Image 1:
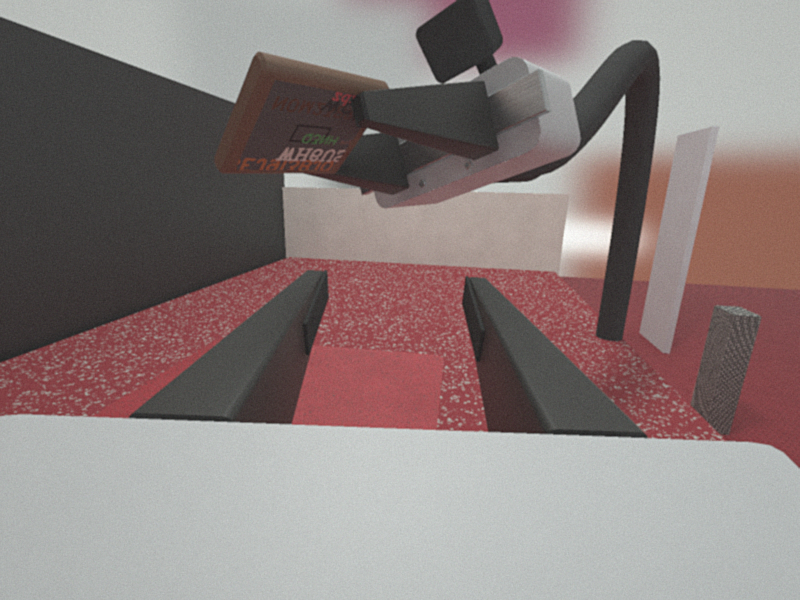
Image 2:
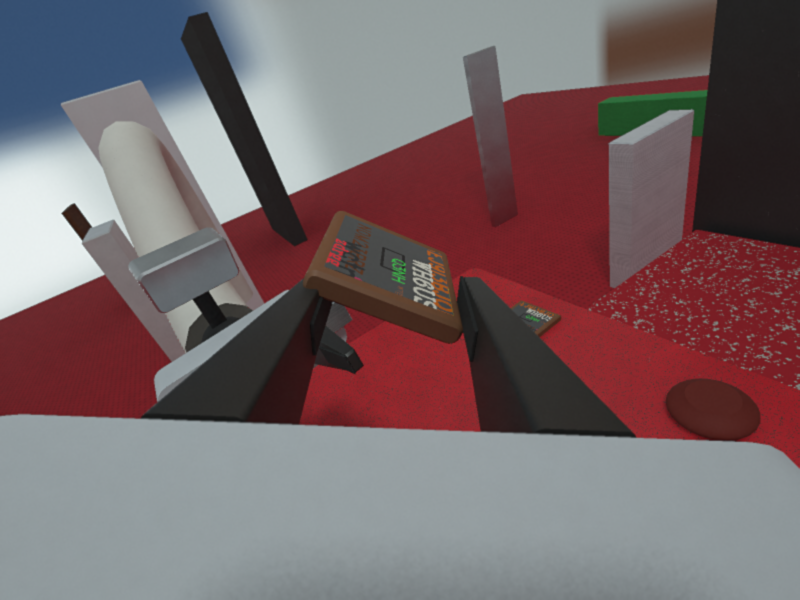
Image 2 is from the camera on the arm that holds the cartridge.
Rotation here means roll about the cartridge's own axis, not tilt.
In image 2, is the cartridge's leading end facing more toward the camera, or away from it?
Away

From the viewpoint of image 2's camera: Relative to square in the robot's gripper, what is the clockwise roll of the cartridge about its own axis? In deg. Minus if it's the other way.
21
